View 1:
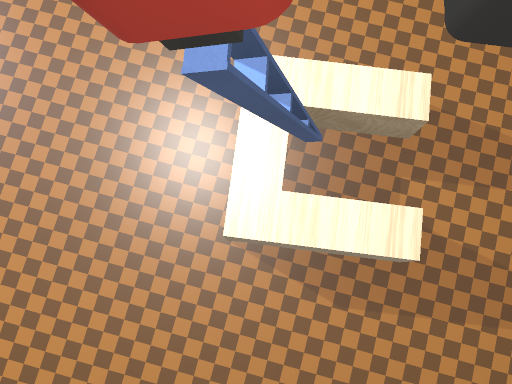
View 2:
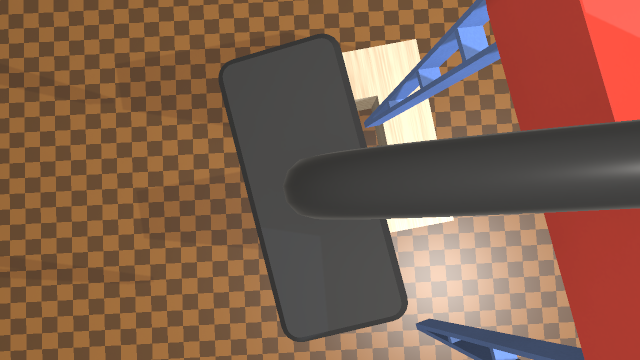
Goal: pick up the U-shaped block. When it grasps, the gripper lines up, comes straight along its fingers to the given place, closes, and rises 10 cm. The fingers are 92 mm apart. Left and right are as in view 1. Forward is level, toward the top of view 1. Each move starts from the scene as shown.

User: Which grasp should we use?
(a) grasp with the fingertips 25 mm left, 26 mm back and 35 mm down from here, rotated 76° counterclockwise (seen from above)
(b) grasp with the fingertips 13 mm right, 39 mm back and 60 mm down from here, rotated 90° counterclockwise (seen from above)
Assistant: (a)
